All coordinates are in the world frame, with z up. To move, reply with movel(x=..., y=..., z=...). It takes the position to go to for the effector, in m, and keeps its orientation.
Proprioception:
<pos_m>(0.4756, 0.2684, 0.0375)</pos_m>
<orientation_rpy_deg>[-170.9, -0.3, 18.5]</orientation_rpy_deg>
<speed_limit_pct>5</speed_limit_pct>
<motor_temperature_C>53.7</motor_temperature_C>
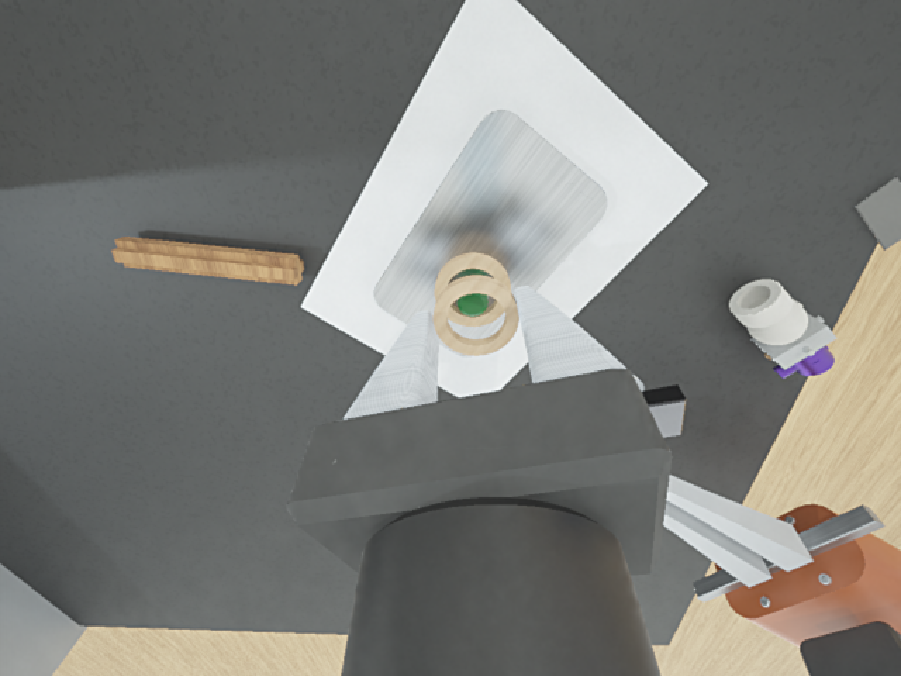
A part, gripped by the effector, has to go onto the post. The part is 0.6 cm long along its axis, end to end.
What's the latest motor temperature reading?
53.7 C
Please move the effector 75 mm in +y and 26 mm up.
movel(x=0.4756, y=0.3434, z=0.0635)
